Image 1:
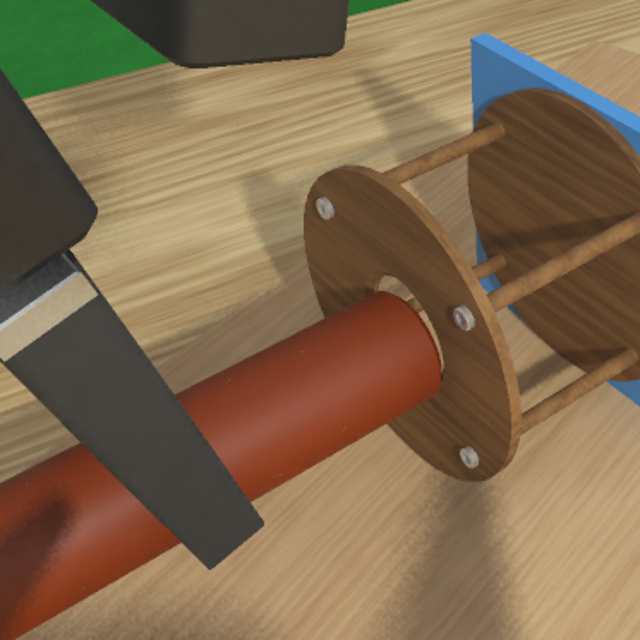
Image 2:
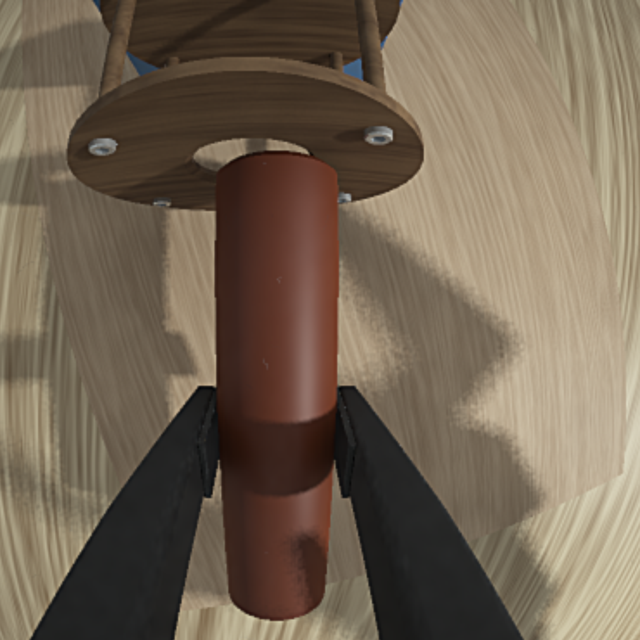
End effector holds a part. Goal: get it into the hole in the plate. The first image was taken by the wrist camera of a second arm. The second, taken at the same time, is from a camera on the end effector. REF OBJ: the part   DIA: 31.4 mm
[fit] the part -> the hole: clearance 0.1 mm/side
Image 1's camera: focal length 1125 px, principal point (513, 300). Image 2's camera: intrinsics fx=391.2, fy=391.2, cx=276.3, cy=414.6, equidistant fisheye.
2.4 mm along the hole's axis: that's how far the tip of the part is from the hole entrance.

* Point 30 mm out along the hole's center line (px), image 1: (308, 381)
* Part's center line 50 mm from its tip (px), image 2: (276, 356)
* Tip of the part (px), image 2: (276, 170)
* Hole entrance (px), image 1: (403, 331)
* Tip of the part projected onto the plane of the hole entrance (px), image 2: (276, 162)
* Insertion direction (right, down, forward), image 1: [0.76, -0.42, 0.50]
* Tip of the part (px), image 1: (410, 341)
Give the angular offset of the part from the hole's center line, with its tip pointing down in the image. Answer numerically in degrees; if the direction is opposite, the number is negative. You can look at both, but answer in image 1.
0
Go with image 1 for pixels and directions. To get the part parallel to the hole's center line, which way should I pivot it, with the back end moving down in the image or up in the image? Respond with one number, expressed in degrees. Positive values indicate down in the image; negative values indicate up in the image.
0
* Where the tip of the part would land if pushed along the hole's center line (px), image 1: (417, 337)
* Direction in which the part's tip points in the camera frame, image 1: [0.76, -0.42, 0.50]
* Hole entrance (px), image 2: (251, 165)
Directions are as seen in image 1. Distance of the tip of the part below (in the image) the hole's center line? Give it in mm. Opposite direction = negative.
3
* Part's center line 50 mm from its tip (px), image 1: (244, 431)
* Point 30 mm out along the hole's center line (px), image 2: (250, 271)
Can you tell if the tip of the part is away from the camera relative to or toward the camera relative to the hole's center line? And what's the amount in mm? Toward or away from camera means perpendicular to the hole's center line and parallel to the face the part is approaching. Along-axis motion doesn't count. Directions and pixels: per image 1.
Toward, 6 mm
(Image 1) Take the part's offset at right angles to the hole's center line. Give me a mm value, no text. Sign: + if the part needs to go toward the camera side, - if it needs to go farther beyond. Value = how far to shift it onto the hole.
-6
